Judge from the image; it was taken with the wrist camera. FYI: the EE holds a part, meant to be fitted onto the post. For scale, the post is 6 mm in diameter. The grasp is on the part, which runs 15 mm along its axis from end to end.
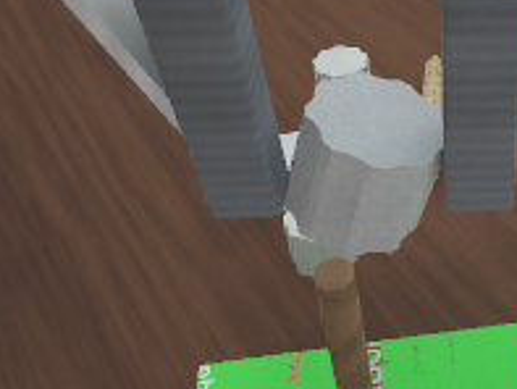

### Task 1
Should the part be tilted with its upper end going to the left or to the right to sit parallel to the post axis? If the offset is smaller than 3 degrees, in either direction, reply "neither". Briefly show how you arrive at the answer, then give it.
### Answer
Bottom at [351, 206]
10 mm back along its center line: [369, 151]
If it were straight, that would be at [343, 149]
The difference has a component of 25.6 px to the right
At about 8.22 px/mm, that's 25.6 / 8.22 = 3.1 mm
Its upper end leans asin(3.1 / 10) = 18° that way, so its bottom points to the left
Answer: Left

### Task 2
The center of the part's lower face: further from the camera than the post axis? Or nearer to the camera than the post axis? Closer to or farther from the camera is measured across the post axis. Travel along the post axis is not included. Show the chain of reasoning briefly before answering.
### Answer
Bottom at [351, 206], post at [333, 270]
Gap along the axis ≈ 14.2 mm
Pushed straight on, it lands at [362, 275]
Its miss has a component of 10.0 px nearer to the camera
Scale that way ≈ 5.39 px/mm
Offset = 10.0 / 5.39 = 1.9 mm
Answer: Nearer

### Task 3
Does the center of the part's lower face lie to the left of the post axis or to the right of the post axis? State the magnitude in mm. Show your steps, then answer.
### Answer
Bottom at [351, 206], post at [333, 270]
Gap along the axis ≈ 14.2 mm
Pushed straight on, it lands at [362, 275]
Its miss has a component of 27.6 px to the right
Scale that way ≈ 7.11 px/mm
Offset = 27.6 / 7.11 = 3.9 mm
Answer: Right, 3.9 mm

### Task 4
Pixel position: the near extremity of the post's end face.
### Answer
[335, 282]

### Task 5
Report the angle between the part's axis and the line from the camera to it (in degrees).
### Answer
45 degrees

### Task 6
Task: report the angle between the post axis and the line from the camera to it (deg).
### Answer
40 degrees

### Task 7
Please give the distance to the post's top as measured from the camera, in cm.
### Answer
11.3 cm
